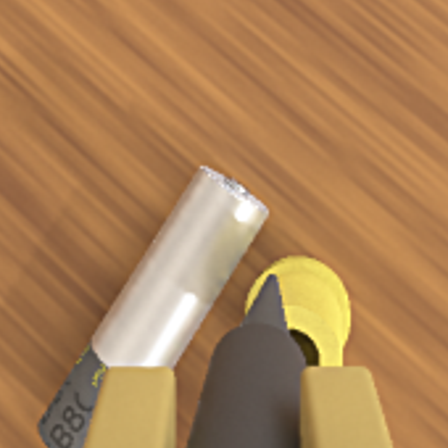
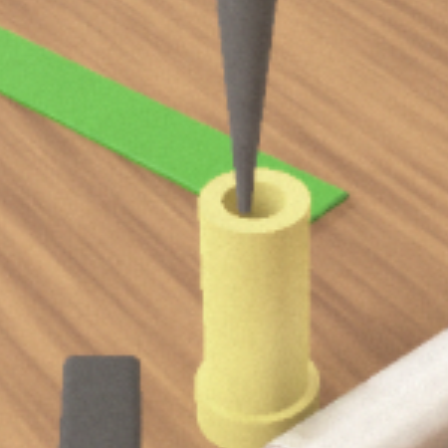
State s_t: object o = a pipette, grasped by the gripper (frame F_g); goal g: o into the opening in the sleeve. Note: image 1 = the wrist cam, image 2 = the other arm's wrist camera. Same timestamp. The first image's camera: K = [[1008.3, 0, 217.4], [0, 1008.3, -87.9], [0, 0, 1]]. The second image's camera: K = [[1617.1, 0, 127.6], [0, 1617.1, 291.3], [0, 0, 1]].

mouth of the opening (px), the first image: [289, 361]
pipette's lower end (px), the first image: [272, 279]
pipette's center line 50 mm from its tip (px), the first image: [253, 403]
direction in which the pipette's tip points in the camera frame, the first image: [0.10, 0.06, 0.99]
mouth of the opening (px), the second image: [254, 200]
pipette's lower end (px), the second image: [244, 210]
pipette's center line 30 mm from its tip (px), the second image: [246, 31]
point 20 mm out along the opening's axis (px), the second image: [252, 98]
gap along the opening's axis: 8.7 mm
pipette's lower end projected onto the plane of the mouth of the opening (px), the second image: [245, 254]
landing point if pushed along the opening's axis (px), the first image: [275, 271]
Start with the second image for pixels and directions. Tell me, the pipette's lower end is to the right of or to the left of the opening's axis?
left
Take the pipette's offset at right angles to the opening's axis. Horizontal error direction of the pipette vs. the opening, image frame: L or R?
L
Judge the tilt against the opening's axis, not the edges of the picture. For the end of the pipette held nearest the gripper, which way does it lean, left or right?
right
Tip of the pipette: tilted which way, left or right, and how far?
1.5° to the left
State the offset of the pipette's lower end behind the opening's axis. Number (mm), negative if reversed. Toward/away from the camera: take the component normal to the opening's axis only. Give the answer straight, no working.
-15.1
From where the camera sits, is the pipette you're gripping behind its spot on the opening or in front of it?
In front
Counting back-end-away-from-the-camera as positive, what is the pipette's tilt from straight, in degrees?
8.0 degrees
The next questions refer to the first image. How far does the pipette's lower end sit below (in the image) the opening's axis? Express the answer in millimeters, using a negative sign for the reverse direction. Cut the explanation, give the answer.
-15.0
